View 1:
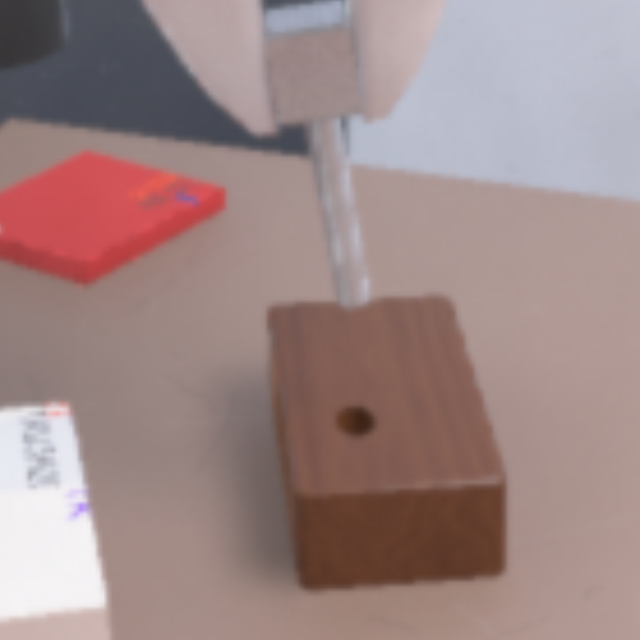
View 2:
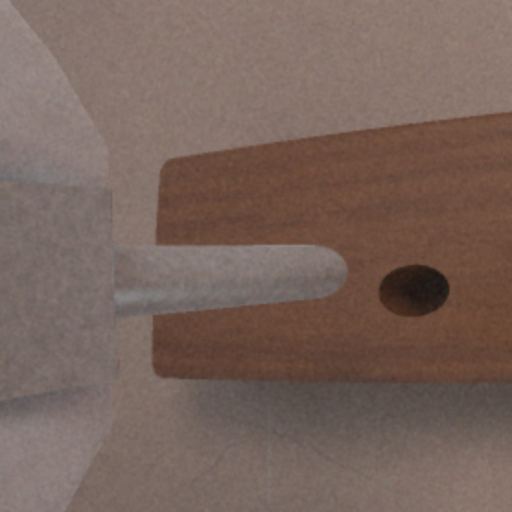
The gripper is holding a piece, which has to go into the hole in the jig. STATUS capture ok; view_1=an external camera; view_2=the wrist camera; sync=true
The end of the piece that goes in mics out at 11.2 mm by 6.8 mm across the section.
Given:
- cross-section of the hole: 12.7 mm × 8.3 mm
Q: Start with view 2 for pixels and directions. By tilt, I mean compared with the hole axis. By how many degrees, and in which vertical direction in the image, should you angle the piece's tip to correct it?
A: 8° down
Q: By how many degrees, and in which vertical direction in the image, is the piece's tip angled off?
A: 8° up
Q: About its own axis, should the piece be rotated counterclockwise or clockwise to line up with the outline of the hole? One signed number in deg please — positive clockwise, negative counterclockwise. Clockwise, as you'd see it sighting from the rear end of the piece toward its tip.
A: -2
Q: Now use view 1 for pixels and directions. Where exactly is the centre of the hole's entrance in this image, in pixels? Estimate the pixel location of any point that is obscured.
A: [355, 421]
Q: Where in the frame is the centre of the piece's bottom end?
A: [353, 297]
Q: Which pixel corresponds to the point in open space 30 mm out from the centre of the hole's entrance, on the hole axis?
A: [353, 290]
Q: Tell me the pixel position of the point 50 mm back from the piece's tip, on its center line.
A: [311, 62]
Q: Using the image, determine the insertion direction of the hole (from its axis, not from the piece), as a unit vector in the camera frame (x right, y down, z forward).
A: [-0.03, 0.86, 0.50]
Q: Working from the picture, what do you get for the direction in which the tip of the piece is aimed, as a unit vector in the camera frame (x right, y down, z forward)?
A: [0.11, 0.86, 0.50]
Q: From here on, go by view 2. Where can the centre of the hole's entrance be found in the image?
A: [413, 290]
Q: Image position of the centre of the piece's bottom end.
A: [313, 271]
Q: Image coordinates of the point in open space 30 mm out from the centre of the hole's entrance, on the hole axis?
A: [308, 270]
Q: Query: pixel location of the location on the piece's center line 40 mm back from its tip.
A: [71, 284]
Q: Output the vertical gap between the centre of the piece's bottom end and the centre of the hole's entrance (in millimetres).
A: 28 mm
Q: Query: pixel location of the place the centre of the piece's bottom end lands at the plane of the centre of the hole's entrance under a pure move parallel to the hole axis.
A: [411, 290]
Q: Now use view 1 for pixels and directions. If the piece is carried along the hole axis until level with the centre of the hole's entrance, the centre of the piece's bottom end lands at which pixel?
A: [355, 420]
